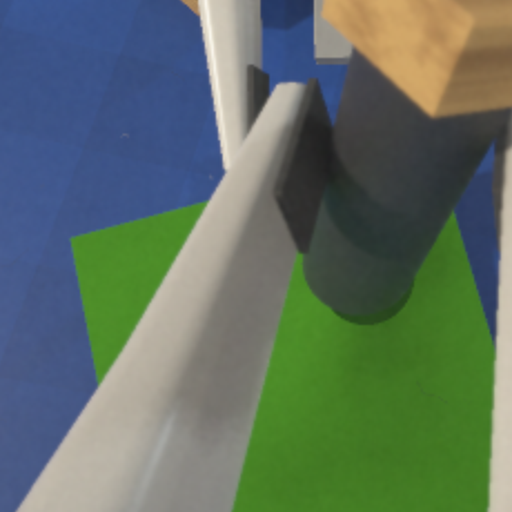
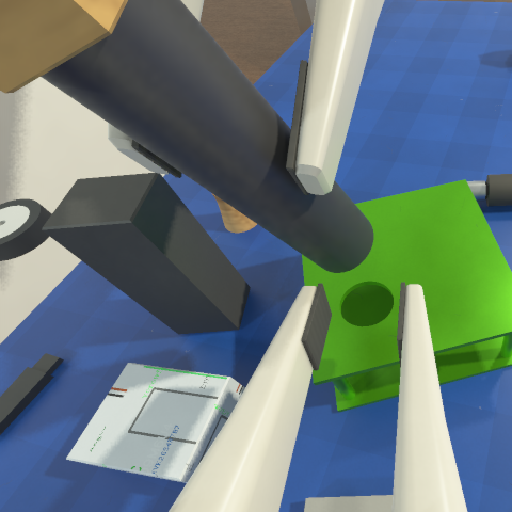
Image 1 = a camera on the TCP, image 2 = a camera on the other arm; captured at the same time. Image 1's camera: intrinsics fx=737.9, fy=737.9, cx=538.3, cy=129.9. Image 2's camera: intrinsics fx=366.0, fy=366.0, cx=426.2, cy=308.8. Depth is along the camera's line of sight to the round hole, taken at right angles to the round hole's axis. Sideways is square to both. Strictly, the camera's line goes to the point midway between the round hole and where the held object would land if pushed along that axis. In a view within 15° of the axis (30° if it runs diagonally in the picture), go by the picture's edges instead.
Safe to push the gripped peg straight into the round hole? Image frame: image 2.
Not yet. Swing the gripped peg's top 17° to the right and 12° away from the viewer, pivoting on its leading end. Then push it straight in.
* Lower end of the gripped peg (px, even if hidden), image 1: [358, 264]
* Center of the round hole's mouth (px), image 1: [368, 277]
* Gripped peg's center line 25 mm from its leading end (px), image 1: [384, 201]
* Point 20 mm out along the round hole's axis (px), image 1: [363, 270]
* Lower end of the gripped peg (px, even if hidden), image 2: [345, 243]
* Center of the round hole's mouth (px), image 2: [366, 303]
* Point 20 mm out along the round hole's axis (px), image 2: [354, 268]
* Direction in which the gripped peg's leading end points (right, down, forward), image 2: [0.26, 0.26, 0.93]
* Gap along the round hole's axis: 31.9 mm
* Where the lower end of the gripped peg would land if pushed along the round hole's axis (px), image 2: [366, 303]
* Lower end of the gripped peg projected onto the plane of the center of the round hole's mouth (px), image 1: [367, 276]
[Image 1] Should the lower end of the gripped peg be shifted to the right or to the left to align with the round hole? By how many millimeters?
0.1 mm right
